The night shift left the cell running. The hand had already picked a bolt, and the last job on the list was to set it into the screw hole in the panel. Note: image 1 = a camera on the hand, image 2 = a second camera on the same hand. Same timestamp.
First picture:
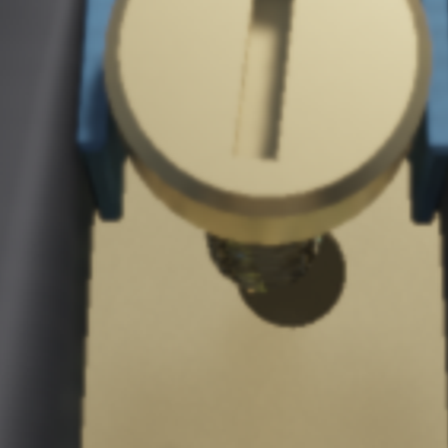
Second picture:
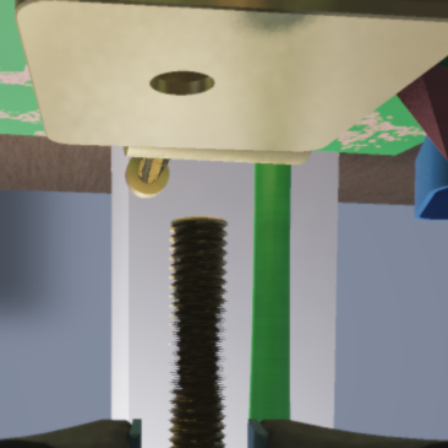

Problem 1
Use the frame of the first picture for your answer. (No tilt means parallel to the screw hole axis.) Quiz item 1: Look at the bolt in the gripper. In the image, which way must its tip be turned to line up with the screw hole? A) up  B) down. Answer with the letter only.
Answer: B
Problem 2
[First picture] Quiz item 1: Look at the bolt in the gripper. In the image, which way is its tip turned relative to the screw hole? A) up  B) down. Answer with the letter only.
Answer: A
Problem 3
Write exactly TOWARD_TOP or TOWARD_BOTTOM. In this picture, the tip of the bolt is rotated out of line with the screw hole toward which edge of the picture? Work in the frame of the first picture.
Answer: TOWARD_TOP
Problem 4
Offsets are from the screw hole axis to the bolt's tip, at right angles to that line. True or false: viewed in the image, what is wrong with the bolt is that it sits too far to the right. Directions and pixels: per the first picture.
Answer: False
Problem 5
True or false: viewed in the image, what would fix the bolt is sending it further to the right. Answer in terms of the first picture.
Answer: True
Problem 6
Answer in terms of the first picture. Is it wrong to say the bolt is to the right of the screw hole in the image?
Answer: Yes
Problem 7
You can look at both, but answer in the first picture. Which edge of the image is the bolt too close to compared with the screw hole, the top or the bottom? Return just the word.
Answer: bottom
